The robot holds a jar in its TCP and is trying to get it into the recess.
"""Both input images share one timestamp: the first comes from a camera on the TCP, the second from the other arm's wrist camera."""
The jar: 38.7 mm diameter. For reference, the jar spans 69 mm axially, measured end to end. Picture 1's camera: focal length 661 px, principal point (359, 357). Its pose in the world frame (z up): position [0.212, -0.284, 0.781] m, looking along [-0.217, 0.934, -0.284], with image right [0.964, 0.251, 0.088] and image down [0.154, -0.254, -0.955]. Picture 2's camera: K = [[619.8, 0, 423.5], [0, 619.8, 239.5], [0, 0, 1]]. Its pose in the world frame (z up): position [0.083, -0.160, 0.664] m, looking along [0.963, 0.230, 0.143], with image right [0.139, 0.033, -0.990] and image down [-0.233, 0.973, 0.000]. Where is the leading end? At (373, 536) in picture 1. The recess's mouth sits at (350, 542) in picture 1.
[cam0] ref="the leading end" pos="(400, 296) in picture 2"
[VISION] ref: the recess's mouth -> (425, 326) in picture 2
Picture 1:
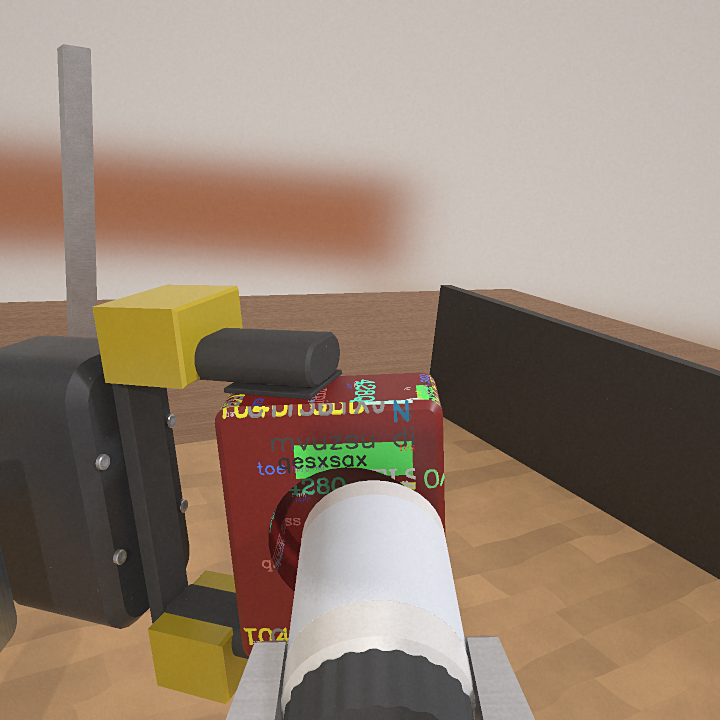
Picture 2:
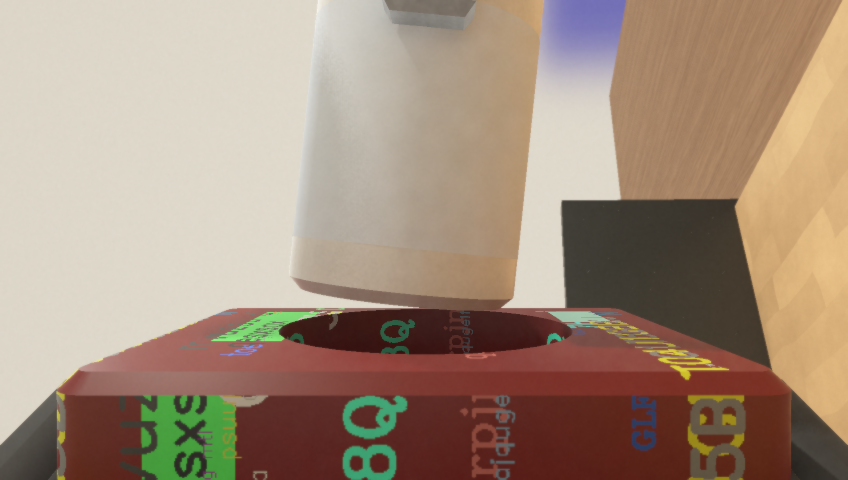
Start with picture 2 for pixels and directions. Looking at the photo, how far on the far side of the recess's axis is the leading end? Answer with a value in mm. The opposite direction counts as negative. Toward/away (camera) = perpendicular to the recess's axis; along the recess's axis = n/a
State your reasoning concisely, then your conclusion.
Picture 2: leading end at (400, 296), recess at (425, 326)
Picture 1: leading end at (373, 536), recess at (350, 542)
Let g be the gap along the axis, d the offset away from picture 2's camera, and s the offset to the right in picture 2
s ≈ -4.2 mm
In picture 2 it looks 5.2 mm out along the axis: 0.99 g + 0.15 d = 5.2
In picture 1 it looks 6.1 mm across the axis (right is positive): 0.99 d + 0.15 s = 6.1
Solving: g = 4.2 mm, d = 6.8 mm
Answer: 6.8

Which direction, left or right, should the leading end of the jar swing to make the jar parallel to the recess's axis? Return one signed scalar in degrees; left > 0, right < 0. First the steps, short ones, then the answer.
Leading end at (400, 296)
30 mm back along its center line: (418, 124)
If it were straight, that would be at (400, 123)
The difference has a component of 18.0 px right
At about 5.76 px/mm, that's 18.0 / 5.76 = 3.1 mm
Its back end leans asin(3.1 / 30) = 6° that way, so its leading end points left
Answer: -6

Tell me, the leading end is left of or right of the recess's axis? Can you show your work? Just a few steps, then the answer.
Leading end at (400, 296), recess at (425, 326)
Gap along the axis ≈ 4.2 mm
Pushed straight in, it lands at (400, 320)
Its miss has a component of 24.9 px left
Scale that way ≈ 5.94 px/mm
Offset = 24.9 / 5.94 = 4.2 mm
Answer: Left

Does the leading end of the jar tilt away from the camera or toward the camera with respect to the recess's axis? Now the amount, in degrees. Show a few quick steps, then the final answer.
Leading end at (400, 296)
30 mm back along its center line: (418, 124)
If it were straight, that would be at (400, 123)
The difference has a component of 0.7 px away from the camera
At about 1.01 px/mm, that's 0.7 / 1.01 = 0.7 mm
Its back end leans asin(0.7 / 30) = 1° that way, so its leading end points toward the camera
Answer: Toward, 1 deg
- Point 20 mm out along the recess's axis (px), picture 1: (347, 586)
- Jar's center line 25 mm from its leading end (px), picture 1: (375, 602)
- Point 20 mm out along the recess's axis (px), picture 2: (425, 203)
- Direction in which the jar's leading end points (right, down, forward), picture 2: [-0.10, 0.99, -0.01]
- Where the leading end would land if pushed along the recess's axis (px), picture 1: (373, 528)
